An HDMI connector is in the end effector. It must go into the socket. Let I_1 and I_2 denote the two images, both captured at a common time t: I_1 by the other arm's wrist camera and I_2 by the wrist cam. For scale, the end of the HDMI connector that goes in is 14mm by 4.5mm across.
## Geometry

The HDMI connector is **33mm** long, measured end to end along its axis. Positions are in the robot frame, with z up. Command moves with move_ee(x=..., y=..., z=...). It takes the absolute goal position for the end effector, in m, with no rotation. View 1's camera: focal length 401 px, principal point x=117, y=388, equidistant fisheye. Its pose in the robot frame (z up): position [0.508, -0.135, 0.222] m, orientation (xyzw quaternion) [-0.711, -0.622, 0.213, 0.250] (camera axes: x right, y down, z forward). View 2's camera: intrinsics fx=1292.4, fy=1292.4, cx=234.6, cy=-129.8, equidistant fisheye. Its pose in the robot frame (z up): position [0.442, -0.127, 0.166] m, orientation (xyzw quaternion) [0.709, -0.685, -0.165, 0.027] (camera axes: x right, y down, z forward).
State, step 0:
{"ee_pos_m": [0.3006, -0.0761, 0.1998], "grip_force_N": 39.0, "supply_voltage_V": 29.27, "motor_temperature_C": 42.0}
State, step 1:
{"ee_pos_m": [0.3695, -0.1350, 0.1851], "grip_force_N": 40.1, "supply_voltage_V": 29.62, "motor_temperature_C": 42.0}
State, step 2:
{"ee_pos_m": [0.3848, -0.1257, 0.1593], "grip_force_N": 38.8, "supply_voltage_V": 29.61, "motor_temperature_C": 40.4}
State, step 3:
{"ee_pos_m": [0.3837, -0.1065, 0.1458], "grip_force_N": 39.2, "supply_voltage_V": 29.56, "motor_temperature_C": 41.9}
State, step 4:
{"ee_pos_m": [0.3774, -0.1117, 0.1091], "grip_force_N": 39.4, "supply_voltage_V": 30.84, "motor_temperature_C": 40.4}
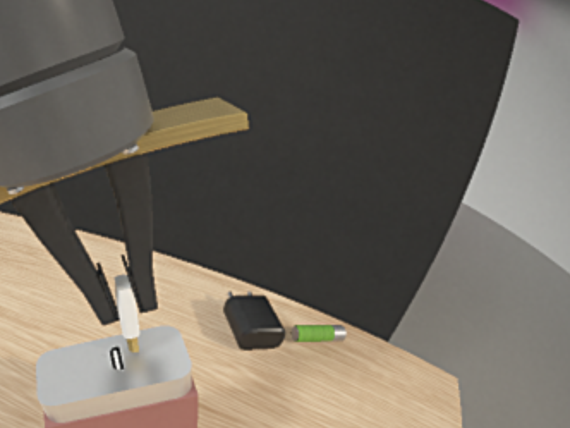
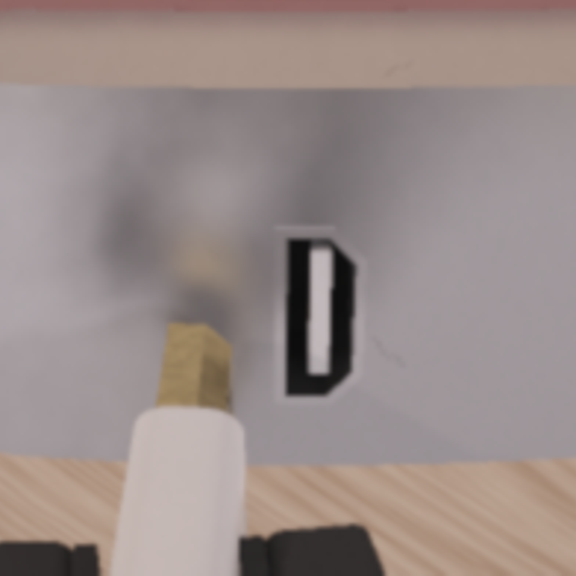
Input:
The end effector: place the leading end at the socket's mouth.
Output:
move_ee(x=0.3828, y=-0.1197, z=0.1059)

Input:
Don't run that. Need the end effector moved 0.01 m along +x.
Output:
move_ee(x=0.3874, y=-0.1117, z=0.1091)
